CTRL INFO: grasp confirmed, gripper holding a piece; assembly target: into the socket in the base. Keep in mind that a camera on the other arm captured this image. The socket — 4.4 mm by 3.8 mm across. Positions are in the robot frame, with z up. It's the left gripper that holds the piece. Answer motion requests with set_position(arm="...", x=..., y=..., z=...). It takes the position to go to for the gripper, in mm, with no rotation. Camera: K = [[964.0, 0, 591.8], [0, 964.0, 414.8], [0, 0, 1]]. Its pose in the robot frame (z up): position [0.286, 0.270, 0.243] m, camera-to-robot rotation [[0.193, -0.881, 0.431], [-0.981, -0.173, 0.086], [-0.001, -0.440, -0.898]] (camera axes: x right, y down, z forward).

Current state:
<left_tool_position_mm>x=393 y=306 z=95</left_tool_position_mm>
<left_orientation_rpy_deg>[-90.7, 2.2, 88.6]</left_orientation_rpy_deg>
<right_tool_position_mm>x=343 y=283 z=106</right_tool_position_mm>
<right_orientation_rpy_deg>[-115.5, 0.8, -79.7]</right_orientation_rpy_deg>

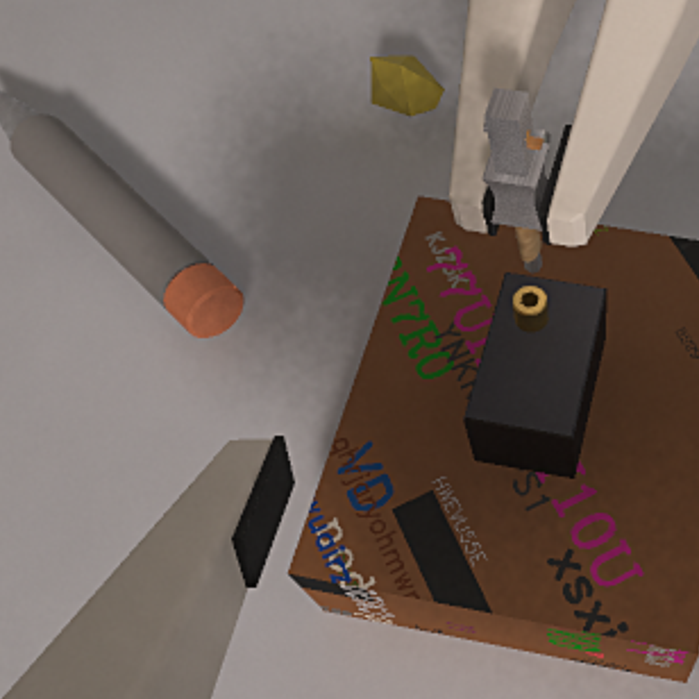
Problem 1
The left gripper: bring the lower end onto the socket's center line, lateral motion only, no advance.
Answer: set_position(arm="left", x=391, y=307, z=95)

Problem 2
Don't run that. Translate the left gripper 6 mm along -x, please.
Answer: set_position(arm="left", x=387, y=306, z=95)
